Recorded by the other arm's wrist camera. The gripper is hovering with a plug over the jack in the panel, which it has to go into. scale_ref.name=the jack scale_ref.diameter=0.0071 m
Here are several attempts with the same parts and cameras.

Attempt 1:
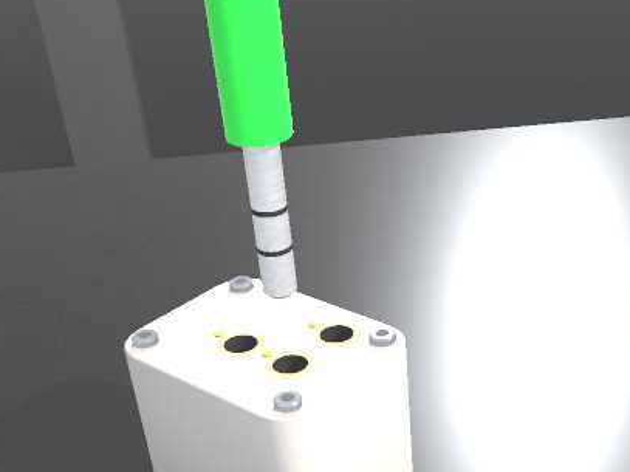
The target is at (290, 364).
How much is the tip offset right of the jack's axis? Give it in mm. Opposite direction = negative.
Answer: 0.0

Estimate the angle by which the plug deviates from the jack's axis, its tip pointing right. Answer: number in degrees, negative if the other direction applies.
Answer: 0

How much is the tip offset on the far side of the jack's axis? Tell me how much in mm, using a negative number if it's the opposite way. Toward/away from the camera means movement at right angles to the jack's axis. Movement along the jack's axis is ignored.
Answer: 0.0

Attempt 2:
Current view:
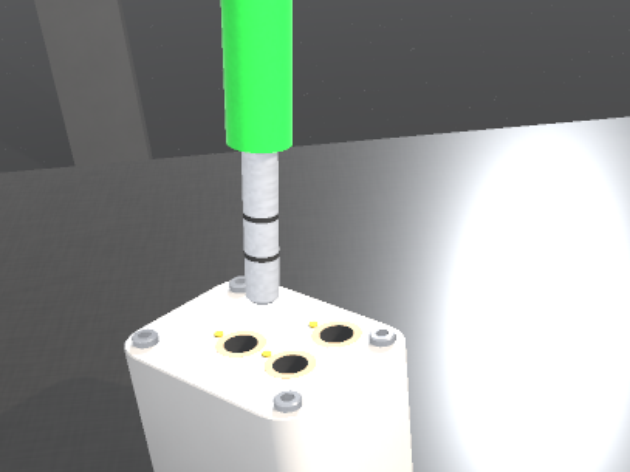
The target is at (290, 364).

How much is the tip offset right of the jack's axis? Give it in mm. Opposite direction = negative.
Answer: -3.5

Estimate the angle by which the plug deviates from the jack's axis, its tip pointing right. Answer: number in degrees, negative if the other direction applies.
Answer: -6

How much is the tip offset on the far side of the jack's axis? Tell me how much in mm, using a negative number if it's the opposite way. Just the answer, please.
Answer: 2.2

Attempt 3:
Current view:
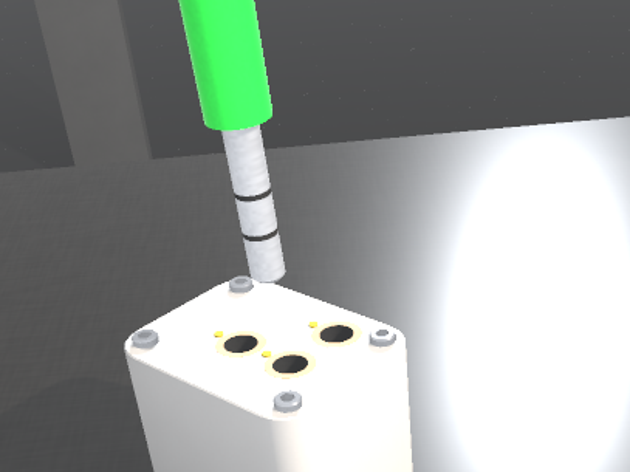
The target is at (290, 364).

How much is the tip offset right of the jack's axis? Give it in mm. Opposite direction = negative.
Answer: -1.8

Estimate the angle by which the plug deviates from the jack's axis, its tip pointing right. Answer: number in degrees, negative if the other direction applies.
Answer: 2

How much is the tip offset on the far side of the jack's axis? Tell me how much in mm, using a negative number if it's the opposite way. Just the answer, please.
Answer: -0.7

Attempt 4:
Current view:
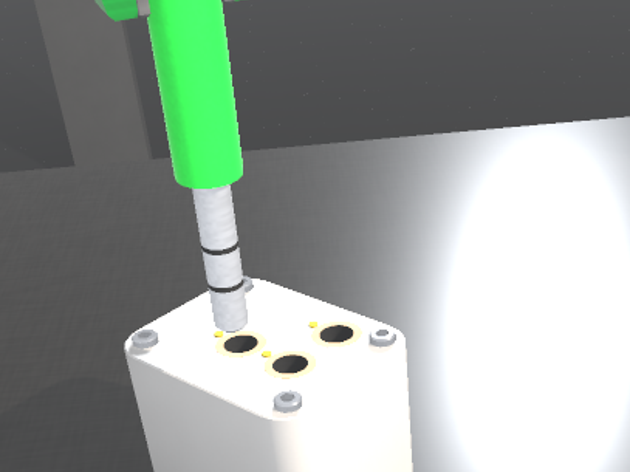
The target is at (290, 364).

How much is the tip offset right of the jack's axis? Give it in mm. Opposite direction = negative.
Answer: -9.7

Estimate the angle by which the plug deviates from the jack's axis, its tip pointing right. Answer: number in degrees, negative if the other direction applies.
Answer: -1

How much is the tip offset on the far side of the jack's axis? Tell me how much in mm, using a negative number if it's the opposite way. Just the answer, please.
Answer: -2.9

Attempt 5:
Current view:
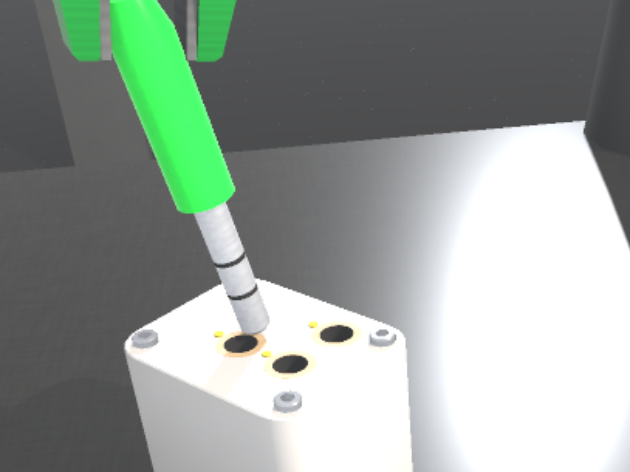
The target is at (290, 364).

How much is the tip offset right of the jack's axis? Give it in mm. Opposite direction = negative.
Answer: -5.5

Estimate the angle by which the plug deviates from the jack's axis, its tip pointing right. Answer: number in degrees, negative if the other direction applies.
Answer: 11

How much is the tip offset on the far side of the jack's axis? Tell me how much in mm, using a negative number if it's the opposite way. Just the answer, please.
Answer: 14.5

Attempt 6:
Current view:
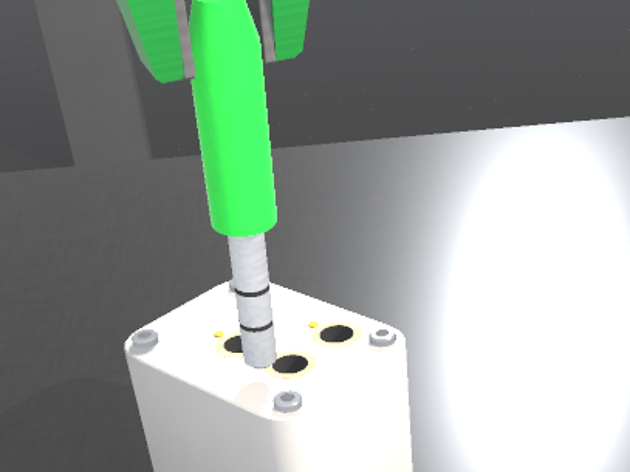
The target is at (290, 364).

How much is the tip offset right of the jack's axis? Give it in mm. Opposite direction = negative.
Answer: -5.5

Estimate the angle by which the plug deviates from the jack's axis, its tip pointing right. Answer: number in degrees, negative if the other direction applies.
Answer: -2

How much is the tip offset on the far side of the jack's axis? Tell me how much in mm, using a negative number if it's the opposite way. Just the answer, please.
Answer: -1.7
